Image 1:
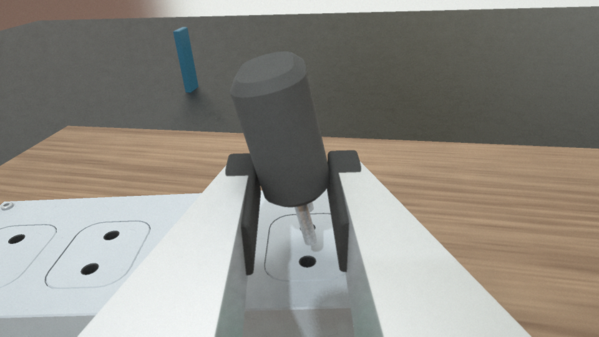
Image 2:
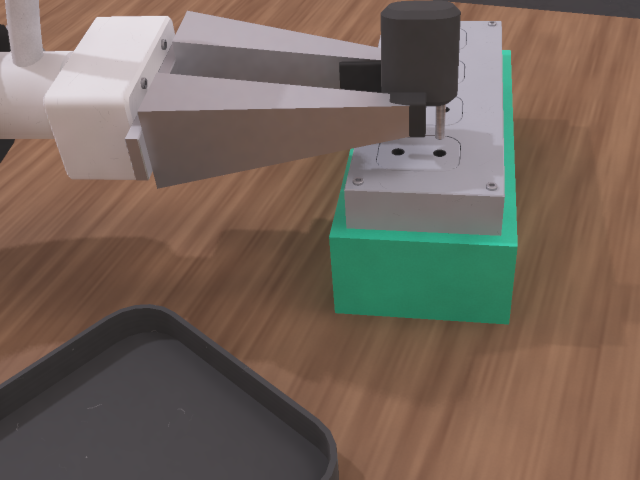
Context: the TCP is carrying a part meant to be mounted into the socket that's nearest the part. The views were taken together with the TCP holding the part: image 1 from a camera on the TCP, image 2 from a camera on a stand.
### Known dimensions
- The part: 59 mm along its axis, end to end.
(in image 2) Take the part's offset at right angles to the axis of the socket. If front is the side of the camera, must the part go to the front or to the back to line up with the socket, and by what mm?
To the back, 1 mm.
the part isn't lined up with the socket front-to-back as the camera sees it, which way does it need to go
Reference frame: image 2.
back, away from the camera
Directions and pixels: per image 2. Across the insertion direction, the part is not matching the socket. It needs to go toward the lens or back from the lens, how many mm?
Back from the lens, 1 mm.
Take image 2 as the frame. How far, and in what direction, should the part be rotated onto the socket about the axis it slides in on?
3 degrees clockwise
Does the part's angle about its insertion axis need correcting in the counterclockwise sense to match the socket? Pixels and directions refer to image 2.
No.
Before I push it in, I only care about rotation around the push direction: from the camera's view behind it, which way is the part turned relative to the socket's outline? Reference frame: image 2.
Counterclockwise
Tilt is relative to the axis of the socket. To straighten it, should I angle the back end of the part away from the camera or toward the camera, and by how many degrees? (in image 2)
Toward the camera, 9 degrees
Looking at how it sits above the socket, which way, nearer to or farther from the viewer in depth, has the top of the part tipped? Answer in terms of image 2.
Away from the viewer
